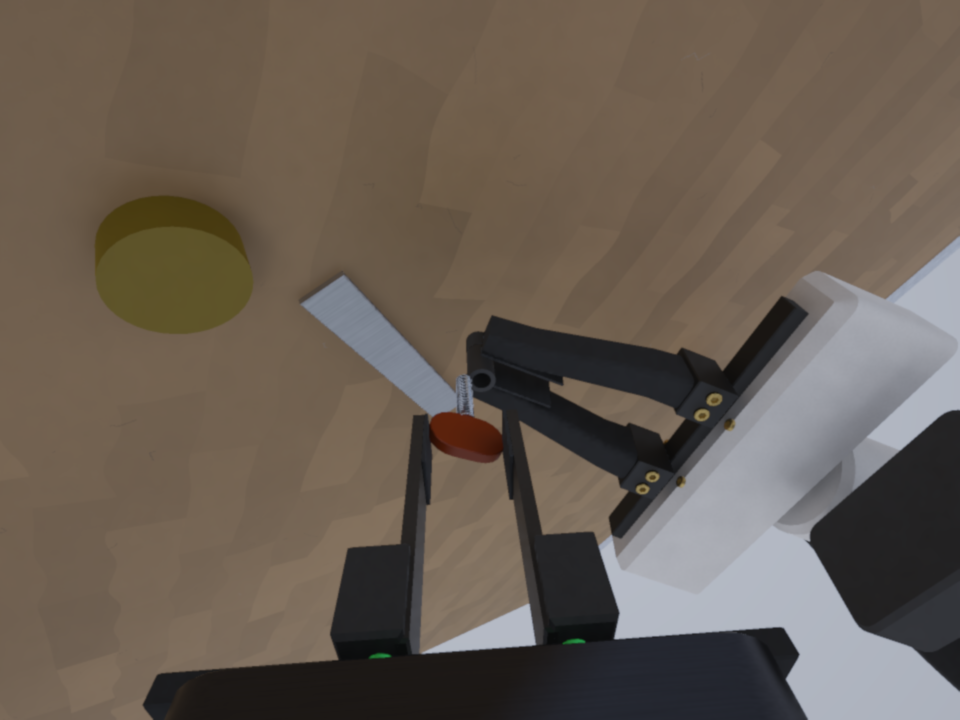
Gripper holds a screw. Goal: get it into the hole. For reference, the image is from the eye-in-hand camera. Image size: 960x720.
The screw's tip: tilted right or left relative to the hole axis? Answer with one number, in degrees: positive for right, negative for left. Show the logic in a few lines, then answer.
Tip at (463, 380)
30 mm back along its center line: (466, 431)
If it were straight, that would be at (465, 434)
The difference has a component of 1.0 px right
At about 3.08 px/mm, that's 1.0 / 3.08 = 0.3 mm
Its tail end leans asin(0.3 / 30) = 1° that way, so its tip points left
Final answer: -1

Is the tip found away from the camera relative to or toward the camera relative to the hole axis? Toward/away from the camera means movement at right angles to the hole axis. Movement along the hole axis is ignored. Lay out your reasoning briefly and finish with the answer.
Tip at (463, 380), hole at (481, 380)
Gap along the axis ≈ 0.3 mm
Pushed straight in, it lands at (463, 380)
Its miss has a component of 1.7 px toward the camera
Scale that way ≈ 2.14 px/mm
Offset = 1.7 / 2.14 = 0.8 mm
Final answer: toward

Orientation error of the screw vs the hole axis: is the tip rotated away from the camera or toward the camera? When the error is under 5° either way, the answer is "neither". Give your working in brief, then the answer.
Tip at (463, 380)
30 mm back along its center line: (466, 431)
If it were straight, that would be at (465, 434)
The difference has a component of 2.9 px toward the camera
At about 2.31 px/mm, that's 2.9 / 2.31 = 1.3 mm
Its tail end leans asin(1.3 / 30) = 2° that way, so its tip points away from the camera
Final answer: neither

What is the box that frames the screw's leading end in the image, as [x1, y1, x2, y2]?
[455, 374, 471, 386]

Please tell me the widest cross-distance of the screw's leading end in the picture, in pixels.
15 px

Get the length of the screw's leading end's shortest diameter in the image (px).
13 px

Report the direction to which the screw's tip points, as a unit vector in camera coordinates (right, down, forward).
[-0.06, -0.51, 0.86]

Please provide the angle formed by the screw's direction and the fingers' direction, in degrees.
0°

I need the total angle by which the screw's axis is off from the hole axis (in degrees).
2°

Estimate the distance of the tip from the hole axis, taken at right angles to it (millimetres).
6.9 mm
